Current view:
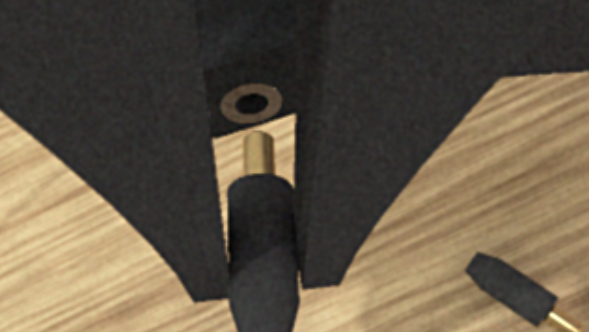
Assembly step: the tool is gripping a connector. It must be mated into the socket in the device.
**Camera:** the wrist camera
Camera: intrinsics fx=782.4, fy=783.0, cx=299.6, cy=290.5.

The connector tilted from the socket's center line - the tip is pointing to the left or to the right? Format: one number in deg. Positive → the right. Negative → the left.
6.3
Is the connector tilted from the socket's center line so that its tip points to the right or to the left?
Right
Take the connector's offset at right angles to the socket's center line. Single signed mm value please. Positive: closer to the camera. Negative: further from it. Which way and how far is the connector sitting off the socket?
2.6
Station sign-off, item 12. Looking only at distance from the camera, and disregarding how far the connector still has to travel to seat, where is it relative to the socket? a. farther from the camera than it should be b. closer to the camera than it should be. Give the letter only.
b
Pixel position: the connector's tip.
x=258, y=137
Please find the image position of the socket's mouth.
x=251, y=104
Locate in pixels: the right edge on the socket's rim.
x=268, y=101
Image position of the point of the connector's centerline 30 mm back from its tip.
x=264, y=294
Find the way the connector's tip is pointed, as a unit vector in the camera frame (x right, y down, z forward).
[-0.05, -0.91, 0.41]
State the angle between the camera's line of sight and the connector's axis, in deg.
54.5°
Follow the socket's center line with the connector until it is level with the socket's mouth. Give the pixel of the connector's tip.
x=251, y=95
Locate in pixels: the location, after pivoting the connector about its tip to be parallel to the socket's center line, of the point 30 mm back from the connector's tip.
x=285, y=293
